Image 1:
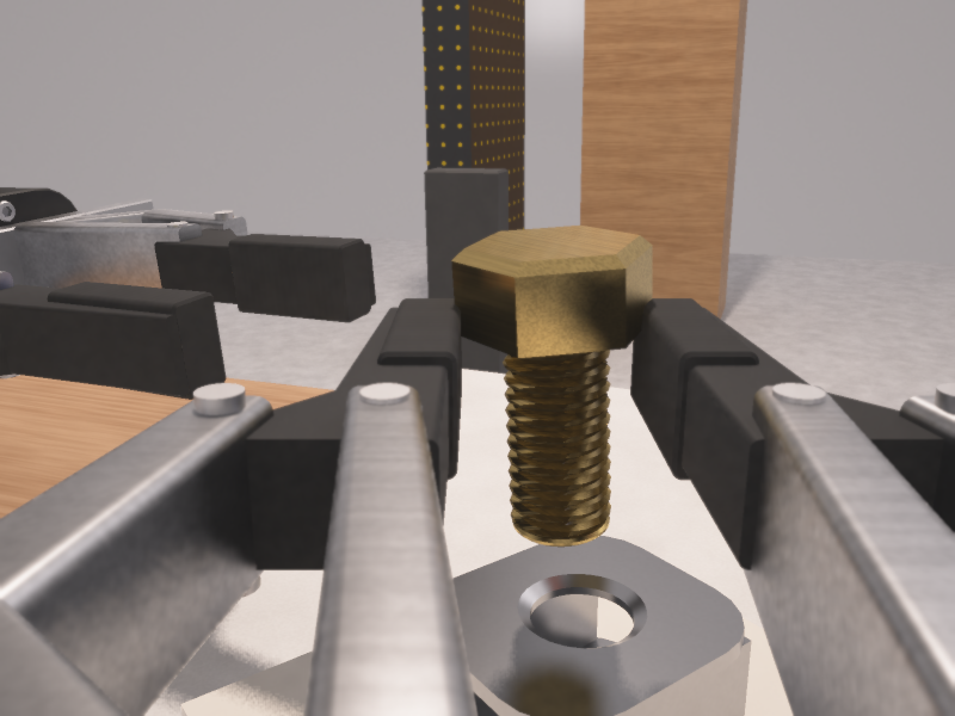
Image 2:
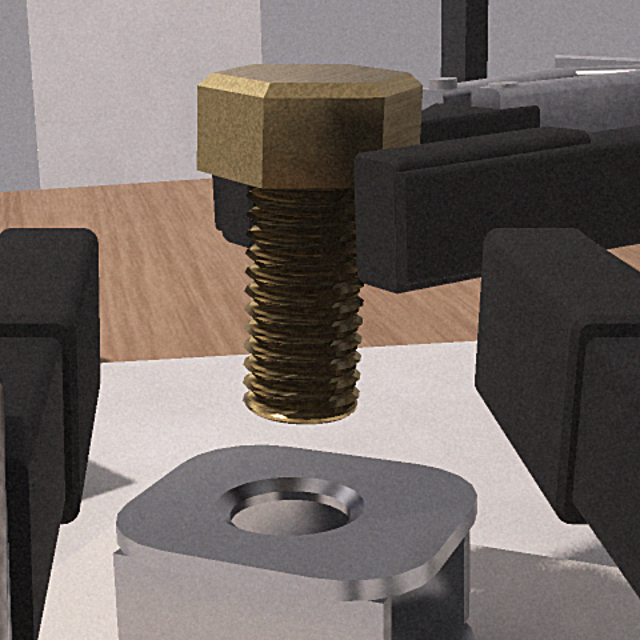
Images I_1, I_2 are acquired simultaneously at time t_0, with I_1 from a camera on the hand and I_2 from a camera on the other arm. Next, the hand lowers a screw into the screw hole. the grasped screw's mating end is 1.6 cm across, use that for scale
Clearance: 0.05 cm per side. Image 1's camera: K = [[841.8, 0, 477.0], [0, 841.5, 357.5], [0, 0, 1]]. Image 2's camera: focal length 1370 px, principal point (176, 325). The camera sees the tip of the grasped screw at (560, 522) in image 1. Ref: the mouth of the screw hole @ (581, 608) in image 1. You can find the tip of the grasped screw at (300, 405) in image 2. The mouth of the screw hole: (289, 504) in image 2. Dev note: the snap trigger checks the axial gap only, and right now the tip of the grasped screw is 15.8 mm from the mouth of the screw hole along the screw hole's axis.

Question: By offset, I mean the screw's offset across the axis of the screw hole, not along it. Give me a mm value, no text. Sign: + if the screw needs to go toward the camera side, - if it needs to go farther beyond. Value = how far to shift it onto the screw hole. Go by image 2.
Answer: -3.2

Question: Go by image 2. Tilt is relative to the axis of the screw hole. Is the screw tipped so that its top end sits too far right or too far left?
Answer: right

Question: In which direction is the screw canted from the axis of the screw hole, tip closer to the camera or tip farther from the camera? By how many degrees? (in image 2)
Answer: farther, 1°

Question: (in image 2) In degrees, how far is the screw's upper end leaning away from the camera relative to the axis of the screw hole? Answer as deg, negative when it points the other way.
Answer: -1
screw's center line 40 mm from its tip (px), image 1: (553, 275)
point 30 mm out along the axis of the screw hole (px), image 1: (586, 438)
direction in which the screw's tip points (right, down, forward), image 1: [0.06, 0.94, 0.33]
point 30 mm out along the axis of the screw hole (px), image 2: (283, 299)
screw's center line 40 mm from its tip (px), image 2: (309, 111)
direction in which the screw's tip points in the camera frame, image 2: [0.00, 0.96, 0.29]
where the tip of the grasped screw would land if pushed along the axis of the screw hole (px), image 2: (303, 513)
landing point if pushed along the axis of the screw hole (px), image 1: (559, 608)

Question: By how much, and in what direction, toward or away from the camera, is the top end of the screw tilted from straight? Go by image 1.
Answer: 2° toward the camera

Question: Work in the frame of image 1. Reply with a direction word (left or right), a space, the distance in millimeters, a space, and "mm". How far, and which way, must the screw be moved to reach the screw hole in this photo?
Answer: right 3.7 mm

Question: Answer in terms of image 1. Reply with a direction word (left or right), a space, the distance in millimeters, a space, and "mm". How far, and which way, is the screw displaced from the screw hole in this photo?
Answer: left 3.7 mm
